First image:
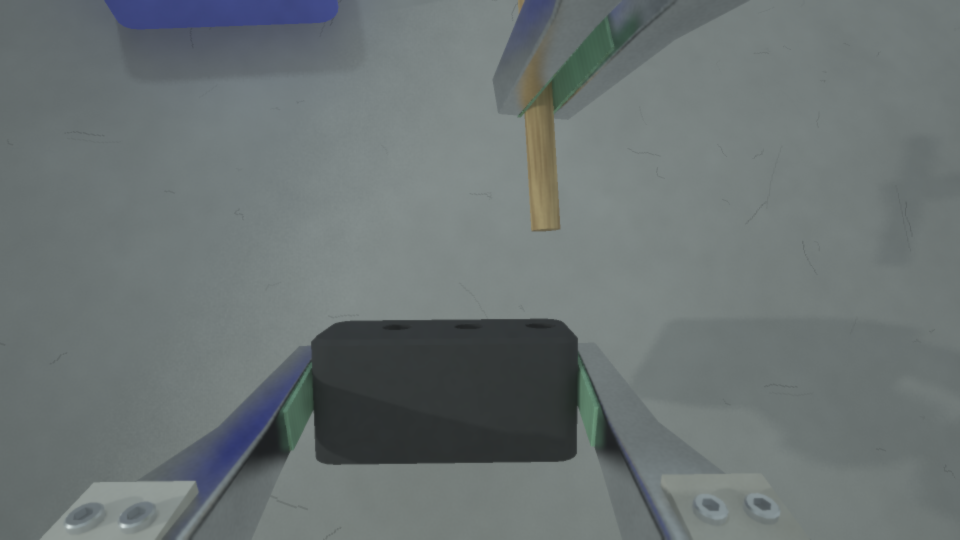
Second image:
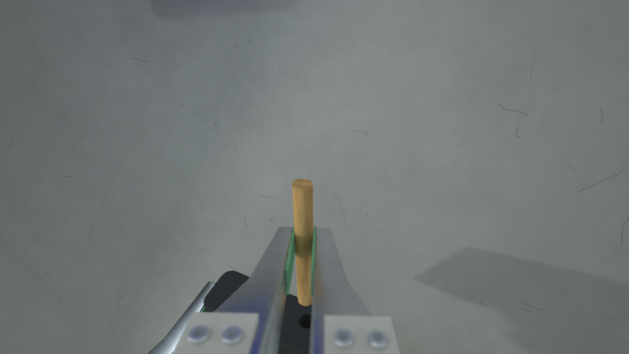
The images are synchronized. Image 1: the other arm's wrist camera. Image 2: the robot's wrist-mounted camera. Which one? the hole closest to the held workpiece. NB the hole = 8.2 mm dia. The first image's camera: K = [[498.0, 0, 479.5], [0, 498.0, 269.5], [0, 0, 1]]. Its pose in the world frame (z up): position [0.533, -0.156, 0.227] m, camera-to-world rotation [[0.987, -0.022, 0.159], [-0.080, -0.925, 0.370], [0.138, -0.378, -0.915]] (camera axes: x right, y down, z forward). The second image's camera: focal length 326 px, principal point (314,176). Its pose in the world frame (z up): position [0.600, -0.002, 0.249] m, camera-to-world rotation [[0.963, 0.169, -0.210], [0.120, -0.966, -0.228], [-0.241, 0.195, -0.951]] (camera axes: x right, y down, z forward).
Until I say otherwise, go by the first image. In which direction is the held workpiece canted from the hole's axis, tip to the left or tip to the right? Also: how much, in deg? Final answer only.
4° right
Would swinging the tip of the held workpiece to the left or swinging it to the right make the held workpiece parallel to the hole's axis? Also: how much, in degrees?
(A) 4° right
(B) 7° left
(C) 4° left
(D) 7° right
C
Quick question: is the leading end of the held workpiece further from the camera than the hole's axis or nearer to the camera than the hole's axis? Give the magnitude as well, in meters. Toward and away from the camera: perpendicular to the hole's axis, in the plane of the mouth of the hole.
0.0020 m nearer
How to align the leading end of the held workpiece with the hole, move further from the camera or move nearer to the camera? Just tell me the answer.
Further
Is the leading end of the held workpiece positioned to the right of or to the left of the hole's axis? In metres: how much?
0.0015 m right
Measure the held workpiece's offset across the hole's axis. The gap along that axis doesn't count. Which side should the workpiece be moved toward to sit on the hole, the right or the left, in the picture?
left
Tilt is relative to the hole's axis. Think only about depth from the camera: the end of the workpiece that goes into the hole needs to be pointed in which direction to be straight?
Away from the camera
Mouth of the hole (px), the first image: (540,325)
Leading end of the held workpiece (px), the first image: (545,230)
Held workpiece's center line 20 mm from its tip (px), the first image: (541,157)
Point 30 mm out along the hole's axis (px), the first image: (540,218)
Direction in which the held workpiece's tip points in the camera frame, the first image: [0.06, 1.00, -0.01]
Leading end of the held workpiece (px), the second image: (306,298)
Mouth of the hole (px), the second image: (306,320)
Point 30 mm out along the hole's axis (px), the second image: (305,290)
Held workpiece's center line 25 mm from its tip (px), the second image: (304,263)
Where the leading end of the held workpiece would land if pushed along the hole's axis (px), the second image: (307,325)
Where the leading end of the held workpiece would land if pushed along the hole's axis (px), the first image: (545,326)
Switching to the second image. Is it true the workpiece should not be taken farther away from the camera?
No
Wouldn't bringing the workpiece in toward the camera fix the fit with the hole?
No
